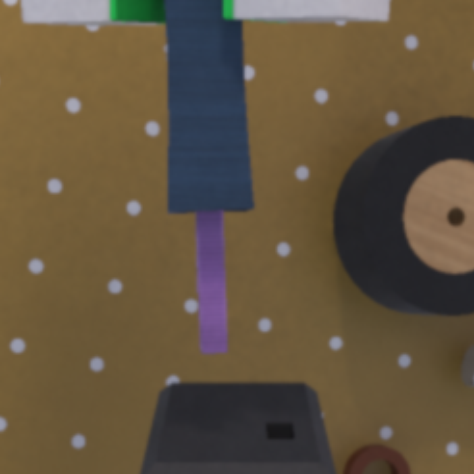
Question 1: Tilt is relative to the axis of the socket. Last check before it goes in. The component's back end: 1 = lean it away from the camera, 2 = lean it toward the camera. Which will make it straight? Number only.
2
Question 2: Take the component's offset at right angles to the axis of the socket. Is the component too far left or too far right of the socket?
left
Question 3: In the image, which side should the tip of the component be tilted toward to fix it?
Left
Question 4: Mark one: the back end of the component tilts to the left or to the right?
left
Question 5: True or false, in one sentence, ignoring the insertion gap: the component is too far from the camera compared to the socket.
False, it is not too far from the camera.
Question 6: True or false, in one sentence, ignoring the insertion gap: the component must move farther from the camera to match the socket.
True, it must move farther from the camera.
